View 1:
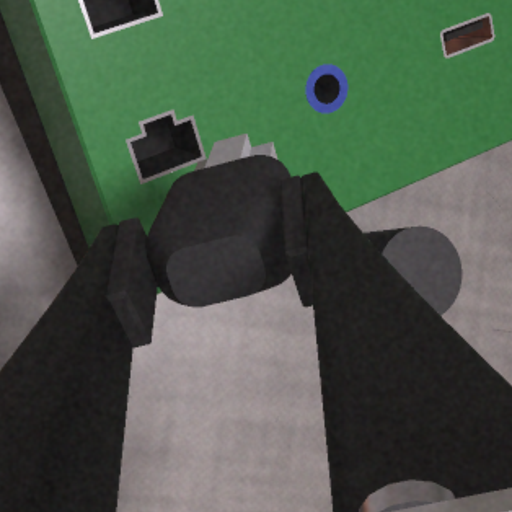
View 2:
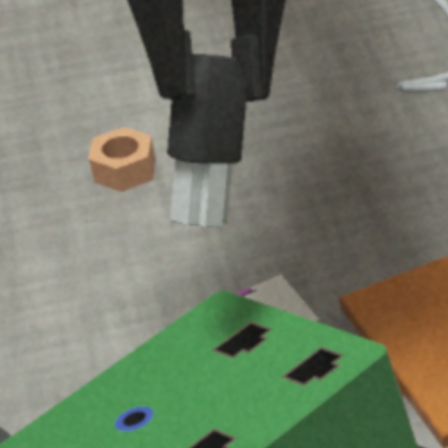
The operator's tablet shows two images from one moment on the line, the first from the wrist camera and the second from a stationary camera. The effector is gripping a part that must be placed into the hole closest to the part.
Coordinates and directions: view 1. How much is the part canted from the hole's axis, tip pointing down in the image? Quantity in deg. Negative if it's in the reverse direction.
-17

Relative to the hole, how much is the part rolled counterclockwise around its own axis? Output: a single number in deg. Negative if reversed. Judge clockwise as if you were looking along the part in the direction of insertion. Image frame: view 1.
1

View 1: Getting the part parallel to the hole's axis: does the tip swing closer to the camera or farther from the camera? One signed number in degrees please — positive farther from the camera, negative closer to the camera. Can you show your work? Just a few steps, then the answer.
Tip at [241, 172]
30 mm back along its center line: [223, 243]
If it were straight, that would be at [342, 206]
The difference has a component of 85.1 px closer to the camera
At about 7.32 px/mm, that's 85.1 / 7.32 = 11.6 mm
Its rear end leans asin(11.6 / 30) = 23° that way, so its tip points farther from the camera
Answer: -23

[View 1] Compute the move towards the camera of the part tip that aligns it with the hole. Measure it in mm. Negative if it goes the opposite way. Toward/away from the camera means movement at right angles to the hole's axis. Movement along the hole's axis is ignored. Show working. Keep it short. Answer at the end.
View 1: tip at [241, 172], hole at [166, 149]
View 2: tip at [198, 222], hole at [242, 339]
Let g be the gap along the axis, d the offset away from view 1's camera, and s the offset downward in view 1
s ≈ -0.6 mm
In view 1 it looks 11.5 mm out along the axis: 0.35 g + 0.94 d = 11.5
In view 2 it looks 29.4 mm out along the axis: 0.86 g + 0.07 d + 0.5 s = 29.4
Solving: g = 34.6 mm, d = -0.6 mm
Answer: -0.6
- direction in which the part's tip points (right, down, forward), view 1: [0.05, -0.40, 0.92]
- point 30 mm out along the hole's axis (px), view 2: [203, 237]
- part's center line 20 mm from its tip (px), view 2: [206, 138]
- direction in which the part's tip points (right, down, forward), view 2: [-0.13, 0.96, 0.25]
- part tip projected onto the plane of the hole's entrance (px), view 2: [243, 340]
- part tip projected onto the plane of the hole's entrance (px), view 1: [165, 145]

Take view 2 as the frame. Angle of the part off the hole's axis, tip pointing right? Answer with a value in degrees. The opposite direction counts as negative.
-25

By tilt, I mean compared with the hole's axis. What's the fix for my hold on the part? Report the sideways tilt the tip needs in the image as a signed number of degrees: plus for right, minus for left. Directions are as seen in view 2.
25°
